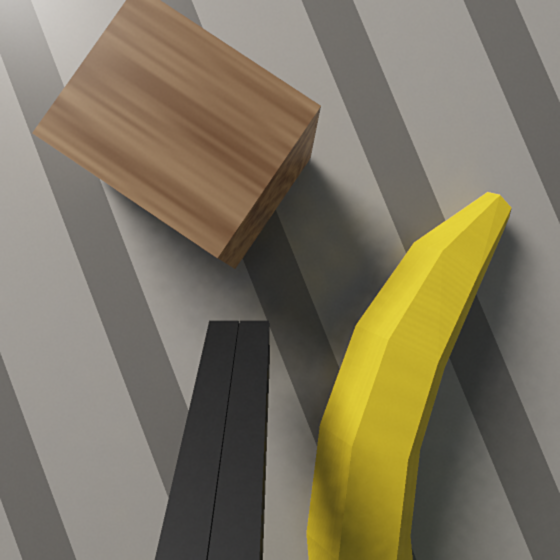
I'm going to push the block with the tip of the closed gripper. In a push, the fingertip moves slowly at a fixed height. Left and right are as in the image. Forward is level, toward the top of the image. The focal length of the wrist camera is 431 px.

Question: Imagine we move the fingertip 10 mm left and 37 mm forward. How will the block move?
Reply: It slides along with almost no turn.

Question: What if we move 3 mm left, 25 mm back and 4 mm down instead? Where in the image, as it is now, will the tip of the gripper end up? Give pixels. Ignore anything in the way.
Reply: [227, 435]

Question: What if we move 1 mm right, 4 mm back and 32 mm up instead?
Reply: [225, 378]

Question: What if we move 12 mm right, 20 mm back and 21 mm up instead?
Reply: [294, 456]

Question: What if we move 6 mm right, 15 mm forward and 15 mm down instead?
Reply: [266, 277]
